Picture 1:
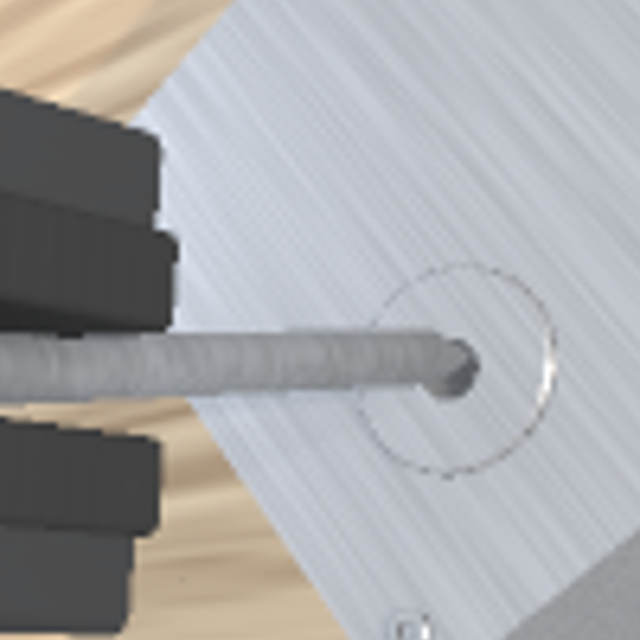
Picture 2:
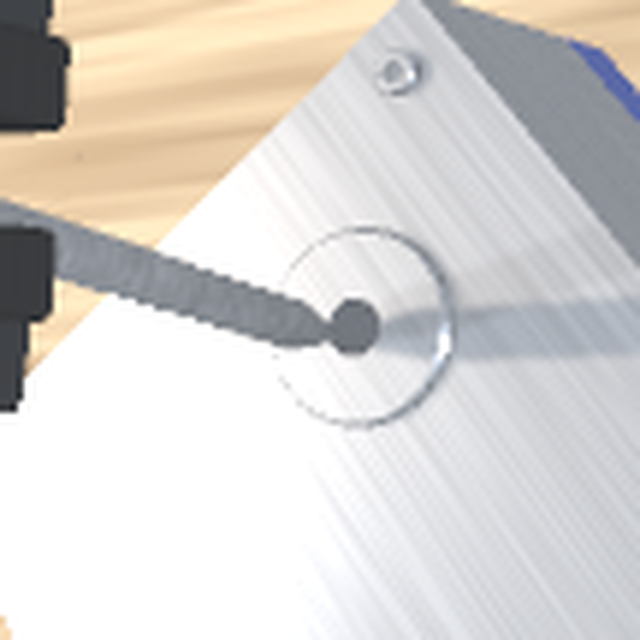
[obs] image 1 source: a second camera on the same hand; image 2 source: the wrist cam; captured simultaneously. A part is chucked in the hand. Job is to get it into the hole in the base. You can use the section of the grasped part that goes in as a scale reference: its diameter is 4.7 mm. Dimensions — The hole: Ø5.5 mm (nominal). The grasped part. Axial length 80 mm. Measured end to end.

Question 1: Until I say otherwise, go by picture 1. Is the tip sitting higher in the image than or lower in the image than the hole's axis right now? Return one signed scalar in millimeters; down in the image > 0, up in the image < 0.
-1.4
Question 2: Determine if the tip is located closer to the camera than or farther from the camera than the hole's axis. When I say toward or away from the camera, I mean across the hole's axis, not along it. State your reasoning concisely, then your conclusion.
Picture 1: tip at (466, 356), hole at (449, 369)
Picture 2: tip at (335, 338), hole at (353, 327)
Let g be the gap along the axis, d the offset away from picture 1's camera, and s the offset downward in picture 1
s ≈ -1.4 mm
In picture 1 it looks -1.1 mm out along the axis: 0.49 g + 0.87 d + 0.01 s = -1.1
In picture 2 it looks 1.5 mm out along the axis: 0.53 g - 0.84 d - 0.16 s = 1.5
Solving: g = 0.2 mm, d = -1.4 mm
=> closer
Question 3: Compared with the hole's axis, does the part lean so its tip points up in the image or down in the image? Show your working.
Tip at (466, 356)
50 mm back along its center line: (114, 366)
If it were straight, that would be at (117, 273)
The difference has a component of 91.0 px down in the image
At about 14.61 px/mm, that's 91.0 / 14.61 = 6.2 mm
Its rear end leans asin(6.2 / 50) = 7° that way, so its tip points up in the image
=> up
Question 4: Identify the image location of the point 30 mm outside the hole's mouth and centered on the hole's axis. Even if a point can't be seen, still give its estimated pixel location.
(258, 326)
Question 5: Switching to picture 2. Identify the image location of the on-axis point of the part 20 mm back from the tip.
(210, 298)
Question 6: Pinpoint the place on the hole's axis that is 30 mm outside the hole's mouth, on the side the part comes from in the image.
(153, 309)
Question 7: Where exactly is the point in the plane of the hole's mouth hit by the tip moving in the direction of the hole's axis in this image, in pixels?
(336, 338)
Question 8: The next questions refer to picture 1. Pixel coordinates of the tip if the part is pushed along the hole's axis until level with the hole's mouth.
(467, 356)
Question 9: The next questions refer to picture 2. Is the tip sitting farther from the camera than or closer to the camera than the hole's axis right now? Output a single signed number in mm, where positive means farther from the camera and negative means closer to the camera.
1.6
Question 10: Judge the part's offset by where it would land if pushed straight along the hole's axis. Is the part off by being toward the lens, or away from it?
Away from the lens, 1.6 mm.
